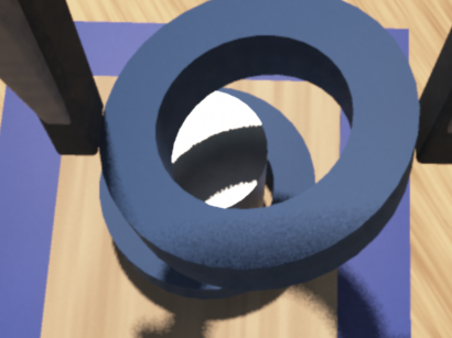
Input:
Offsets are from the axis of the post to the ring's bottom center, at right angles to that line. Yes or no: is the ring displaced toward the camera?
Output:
Yes
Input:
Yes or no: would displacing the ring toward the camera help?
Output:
No
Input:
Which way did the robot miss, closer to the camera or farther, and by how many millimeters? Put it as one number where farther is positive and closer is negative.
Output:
-10.1 mm
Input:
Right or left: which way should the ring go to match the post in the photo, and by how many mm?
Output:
Left, 10.1 mm
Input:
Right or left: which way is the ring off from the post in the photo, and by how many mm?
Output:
Right, 10.1 mm
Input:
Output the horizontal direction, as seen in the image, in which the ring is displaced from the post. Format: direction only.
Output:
right
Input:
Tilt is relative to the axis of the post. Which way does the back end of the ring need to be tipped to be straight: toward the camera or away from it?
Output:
The back end needs to be tipped toward the camera.
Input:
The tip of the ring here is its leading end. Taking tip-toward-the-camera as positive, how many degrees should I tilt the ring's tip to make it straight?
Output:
-6 degrees
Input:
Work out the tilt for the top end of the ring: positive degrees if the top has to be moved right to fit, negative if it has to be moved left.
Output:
+9°
